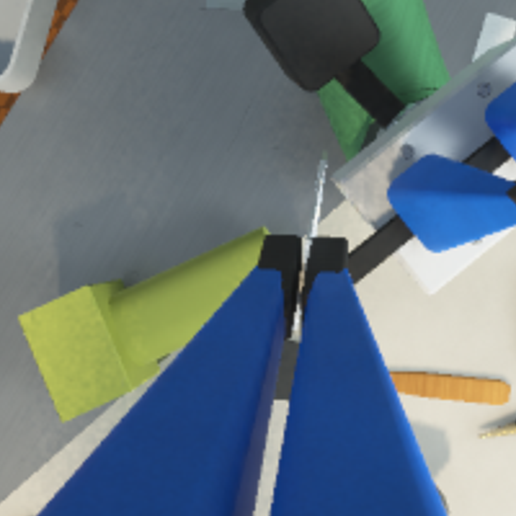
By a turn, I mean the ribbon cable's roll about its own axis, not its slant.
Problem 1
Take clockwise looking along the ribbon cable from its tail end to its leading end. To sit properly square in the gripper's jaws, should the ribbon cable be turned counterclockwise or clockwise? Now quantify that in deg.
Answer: counterclockwise, 7°

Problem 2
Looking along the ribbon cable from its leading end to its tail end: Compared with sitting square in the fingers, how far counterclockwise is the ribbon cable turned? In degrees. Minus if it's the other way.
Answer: 7

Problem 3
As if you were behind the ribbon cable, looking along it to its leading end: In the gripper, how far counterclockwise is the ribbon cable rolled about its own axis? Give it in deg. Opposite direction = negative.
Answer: -7

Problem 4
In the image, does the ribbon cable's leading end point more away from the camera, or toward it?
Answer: away

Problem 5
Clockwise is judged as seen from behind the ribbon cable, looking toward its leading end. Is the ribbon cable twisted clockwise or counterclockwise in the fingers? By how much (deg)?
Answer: clockwise, 7°
